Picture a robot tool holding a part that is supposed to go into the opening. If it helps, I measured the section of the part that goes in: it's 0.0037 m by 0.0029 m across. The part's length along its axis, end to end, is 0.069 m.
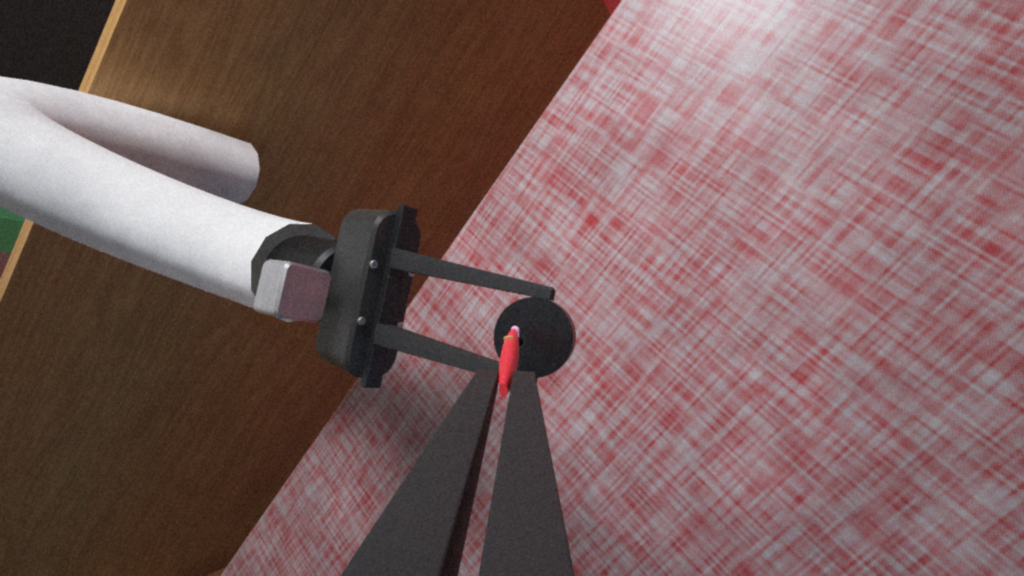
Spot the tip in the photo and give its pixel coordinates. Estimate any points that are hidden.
(515, 330)
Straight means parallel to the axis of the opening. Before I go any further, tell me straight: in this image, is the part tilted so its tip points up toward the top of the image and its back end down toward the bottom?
Yes
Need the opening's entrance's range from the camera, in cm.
20.7 cm
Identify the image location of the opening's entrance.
(518, 342)
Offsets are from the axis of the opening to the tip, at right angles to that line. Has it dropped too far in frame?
No
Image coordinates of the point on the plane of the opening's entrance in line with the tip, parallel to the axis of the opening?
(520, 330)
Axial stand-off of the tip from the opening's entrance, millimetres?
Can't tell exactly from nearly end-on: probably 0 to 17 mm. A look from the side would help.
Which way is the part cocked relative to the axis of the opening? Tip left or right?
Left
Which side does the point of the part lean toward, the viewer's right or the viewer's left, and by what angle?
The viewer's left, 9°
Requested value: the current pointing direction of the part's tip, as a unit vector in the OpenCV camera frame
[0.05, -0.14, 0.99]
